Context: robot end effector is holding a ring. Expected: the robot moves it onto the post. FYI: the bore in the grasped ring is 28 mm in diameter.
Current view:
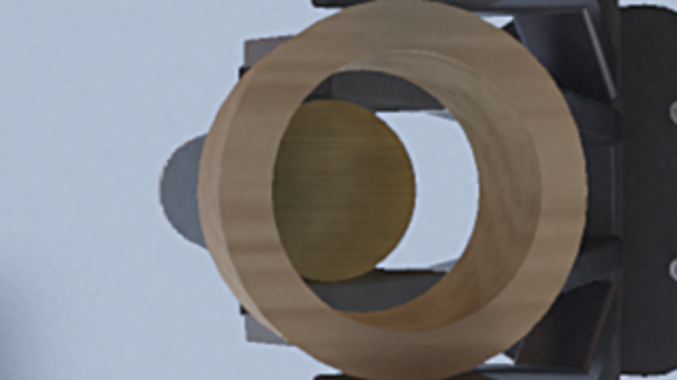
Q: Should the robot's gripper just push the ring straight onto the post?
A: Yes. It's lined up and straight, so push it straight on.
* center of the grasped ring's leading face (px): [363, 191]
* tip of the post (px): [329, 190]
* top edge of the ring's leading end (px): [363, 25]
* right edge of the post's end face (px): [416, 190]
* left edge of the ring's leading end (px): [197, 191]
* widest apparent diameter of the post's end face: 181 px
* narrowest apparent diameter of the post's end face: 176 px
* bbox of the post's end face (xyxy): [240, 100, 416, 280]
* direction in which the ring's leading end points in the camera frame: [-0.19, -0.04, 0.98]
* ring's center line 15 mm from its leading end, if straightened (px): [399, 191]
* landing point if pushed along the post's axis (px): [340, 191]
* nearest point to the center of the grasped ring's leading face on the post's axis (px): [352, 190]
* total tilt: 0.5 deg
